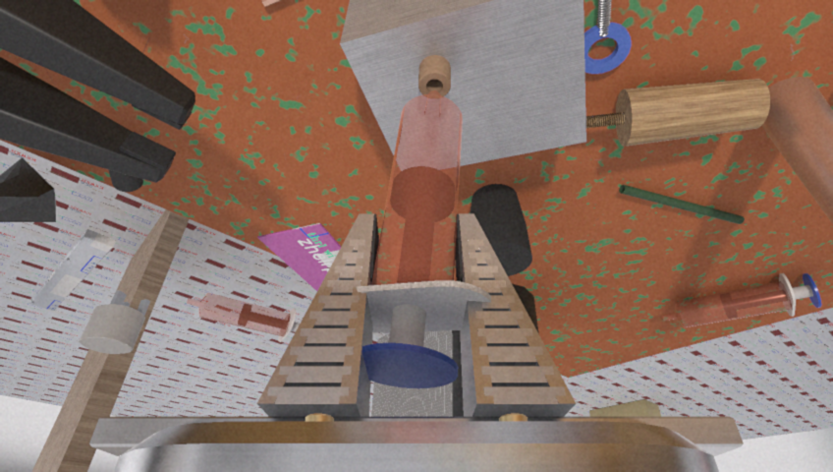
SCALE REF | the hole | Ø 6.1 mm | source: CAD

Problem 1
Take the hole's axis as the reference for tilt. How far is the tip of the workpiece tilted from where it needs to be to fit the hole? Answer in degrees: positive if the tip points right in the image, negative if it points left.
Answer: +4°
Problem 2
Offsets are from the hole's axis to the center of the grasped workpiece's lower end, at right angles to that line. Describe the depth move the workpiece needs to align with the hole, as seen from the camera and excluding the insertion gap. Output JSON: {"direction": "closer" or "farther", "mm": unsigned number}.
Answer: {"direction": "closer", "mm": 2}
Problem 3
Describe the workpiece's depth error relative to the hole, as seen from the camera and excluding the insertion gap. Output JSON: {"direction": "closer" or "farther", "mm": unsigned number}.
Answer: {"direction": "farther", "mm": 2}
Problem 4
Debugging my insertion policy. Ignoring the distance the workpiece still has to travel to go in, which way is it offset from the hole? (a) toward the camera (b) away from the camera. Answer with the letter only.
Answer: b
